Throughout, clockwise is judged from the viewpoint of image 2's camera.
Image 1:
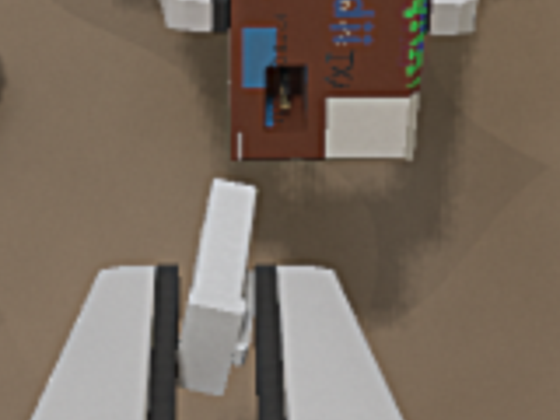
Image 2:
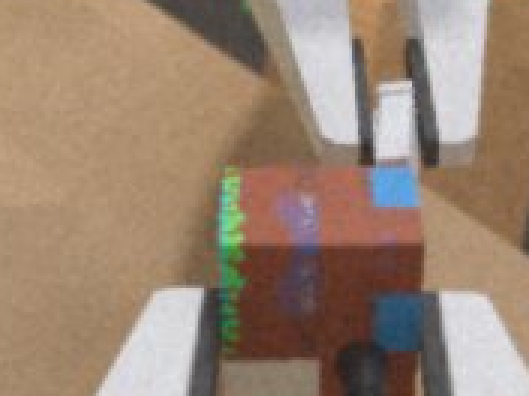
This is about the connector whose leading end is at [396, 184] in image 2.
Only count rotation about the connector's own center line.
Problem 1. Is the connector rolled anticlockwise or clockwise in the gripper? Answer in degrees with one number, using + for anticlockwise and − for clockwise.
10
